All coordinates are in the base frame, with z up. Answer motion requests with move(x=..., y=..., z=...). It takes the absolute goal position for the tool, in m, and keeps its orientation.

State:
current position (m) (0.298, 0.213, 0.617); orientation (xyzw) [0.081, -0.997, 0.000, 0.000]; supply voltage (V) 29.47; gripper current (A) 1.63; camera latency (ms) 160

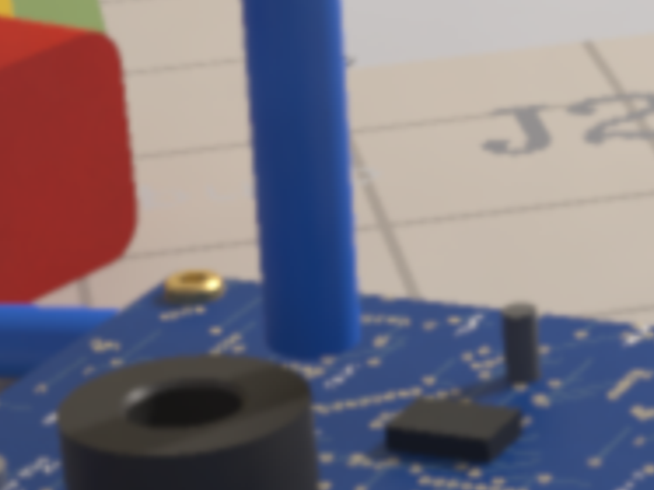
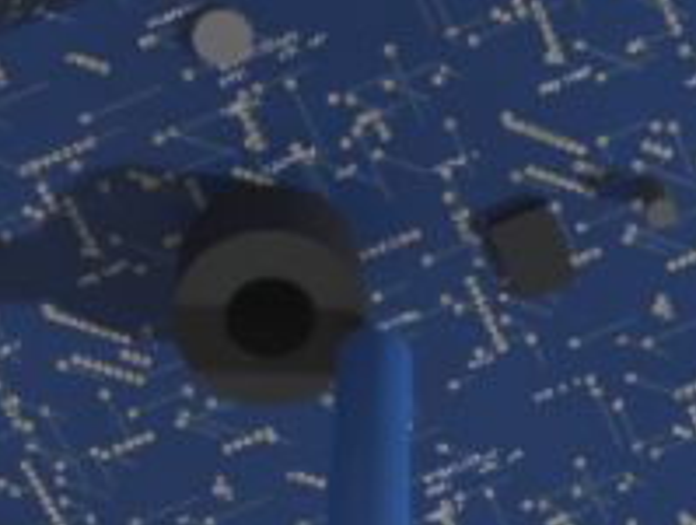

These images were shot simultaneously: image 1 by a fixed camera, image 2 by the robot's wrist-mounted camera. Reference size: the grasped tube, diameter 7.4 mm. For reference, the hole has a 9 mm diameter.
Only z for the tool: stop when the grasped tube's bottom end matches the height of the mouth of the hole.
move(x=0.298, y=0.213, z=0.614)
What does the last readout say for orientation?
[0.081, -0.997, 0.000, 0.000]
